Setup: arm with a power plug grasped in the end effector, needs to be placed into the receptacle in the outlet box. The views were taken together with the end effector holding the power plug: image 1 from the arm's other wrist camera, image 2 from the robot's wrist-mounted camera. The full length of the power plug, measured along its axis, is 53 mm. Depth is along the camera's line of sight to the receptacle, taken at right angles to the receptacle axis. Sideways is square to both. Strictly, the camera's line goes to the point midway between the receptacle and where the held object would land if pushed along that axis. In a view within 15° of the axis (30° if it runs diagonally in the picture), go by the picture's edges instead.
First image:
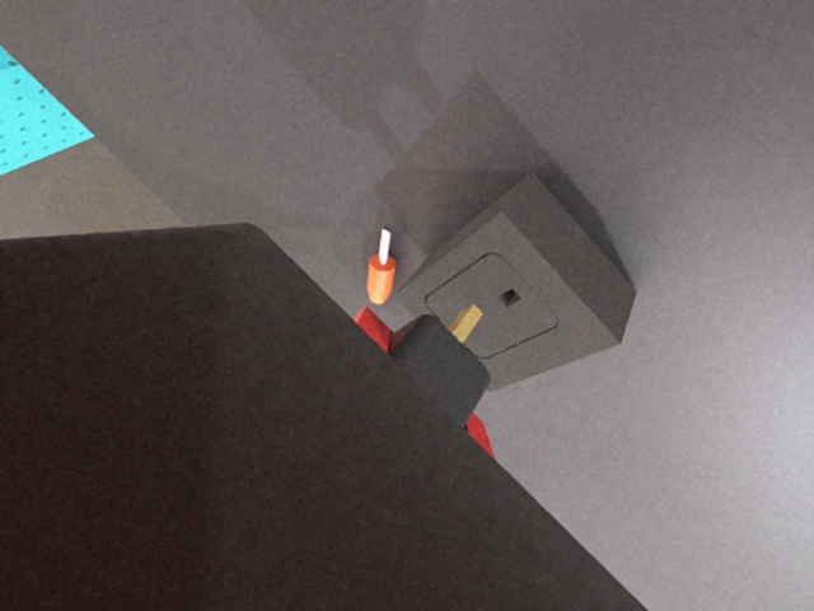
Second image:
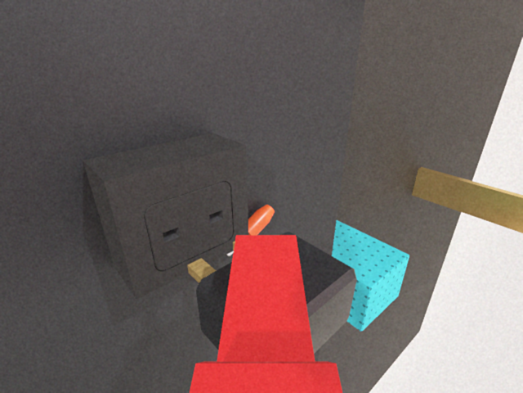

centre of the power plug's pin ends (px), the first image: (451, 323)
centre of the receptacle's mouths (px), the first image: (486, 311)
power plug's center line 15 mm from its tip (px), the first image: (427, 355)
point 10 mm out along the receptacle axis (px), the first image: (474, 329)
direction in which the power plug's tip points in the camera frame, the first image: [0.51, -0.61, 0.61]
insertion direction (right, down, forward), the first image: [0.48, -0.61, 0.63]
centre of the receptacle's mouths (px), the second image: (195, 225)
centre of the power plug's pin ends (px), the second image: (217, 253)
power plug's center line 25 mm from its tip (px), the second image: (257, 284)
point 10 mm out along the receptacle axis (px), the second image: (207, 235)
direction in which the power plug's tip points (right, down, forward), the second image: [-0.69, -0.36, 0.63]
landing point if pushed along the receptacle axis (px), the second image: (199, 238)
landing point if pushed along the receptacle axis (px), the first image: (469, 297)
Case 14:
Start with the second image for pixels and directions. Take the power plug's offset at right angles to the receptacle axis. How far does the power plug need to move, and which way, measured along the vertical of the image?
3.1 mm toward the top
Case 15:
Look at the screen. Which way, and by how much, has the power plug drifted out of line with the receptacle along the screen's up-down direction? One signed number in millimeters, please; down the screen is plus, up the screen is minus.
+3.1 mm
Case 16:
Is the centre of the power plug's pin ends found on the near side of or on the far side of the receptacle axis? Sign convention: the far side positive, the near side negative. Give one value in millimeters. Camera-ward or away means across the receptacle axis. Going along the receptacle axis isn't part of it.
+6.7
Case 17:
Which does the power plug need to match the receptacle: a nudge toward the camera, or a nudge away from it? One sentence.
It needs a nudge toward the camera.
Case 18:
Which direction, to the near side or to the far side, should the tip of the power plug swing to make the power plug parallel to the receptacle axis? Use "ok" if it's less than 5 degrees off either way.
ok
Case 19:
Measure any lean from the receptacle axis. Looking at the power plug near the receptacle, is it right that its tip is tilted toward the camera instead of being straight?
Yes
